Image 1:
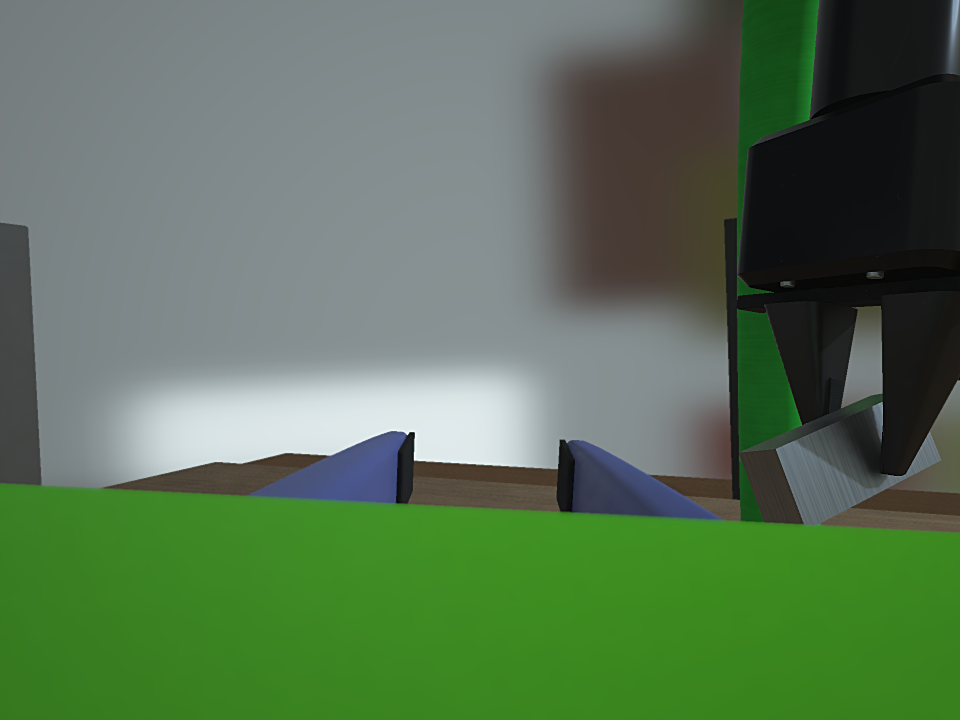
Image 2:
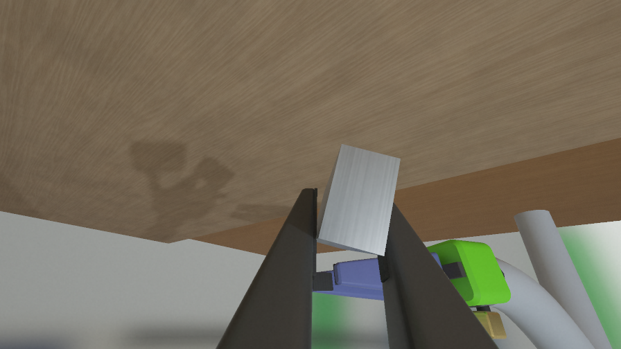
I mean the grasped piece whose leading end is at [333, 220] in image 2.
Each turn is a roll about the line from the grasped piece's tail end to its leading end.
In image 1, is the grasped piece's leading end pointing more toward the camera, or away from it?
Toward

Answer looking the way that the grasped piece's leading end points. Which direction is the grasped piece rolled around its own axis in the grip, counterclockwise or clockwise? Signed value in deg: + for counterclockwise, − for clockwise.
-13

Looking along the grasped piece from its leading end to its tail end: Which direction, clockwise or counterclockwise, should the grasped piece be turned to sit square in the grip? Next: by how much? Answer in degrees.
13 degrees clockwise

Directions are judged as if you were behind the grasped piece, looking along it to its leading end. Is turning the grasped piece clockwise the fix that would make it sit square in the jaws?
No

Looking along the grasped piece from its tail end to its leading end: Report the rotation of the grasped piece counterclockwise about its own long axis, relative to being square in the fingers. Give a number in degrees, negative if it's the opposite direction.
-13
